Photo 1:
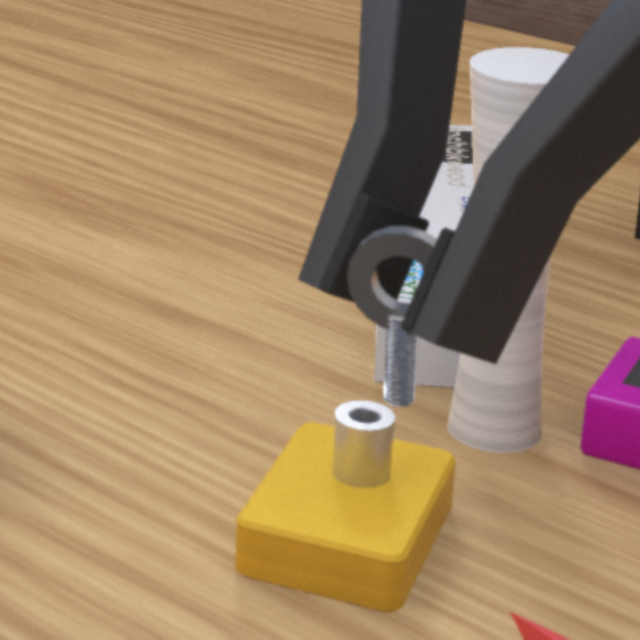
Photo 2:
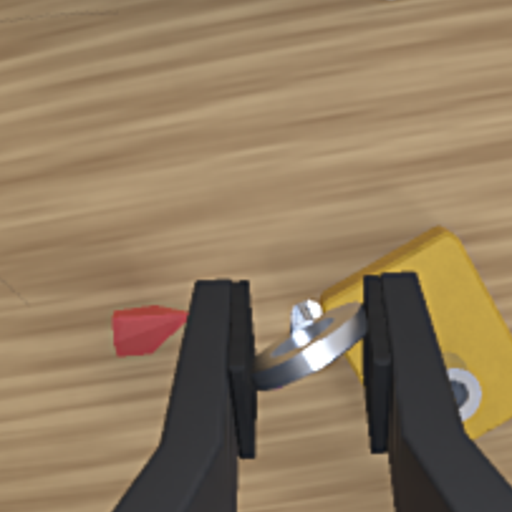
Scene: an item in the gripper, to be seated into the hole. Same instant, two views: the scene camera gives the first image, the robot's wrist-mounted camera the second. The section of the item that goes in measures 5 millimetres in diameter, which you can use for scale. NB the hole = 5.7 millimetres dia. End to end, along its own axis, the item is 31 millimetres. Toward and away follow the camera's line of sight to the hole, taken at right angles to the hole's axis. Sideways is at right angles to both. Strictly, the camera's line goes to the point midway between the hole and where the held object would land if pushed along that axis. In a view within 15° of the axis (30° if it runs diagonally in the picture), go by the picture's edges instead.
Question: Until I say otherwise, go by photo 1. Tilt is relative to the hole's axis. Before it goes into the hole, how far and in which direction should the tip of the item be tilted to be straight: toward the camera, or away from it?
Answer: 2° toward the camera

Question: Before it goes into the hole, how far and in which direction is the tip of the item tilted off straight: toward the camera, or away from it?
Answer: 2° away from the camera

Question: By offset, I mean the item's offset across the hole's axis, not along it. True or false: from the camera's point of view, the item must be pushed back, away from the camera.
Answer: True

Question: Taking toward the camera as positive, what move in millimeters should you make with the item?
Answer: -33.7 mm

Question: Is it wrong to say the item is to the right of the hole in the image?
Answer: No

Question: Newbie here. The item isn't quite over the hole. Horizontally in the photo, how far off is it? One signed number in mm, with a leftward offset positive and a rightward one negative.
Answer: -5.6 mm

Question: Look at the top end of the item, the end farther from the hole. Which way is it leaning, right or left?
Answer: Left

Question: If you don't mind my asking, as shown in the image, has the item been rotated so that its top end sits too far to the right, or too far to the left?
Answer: Its top end sits 2° too far to the left.
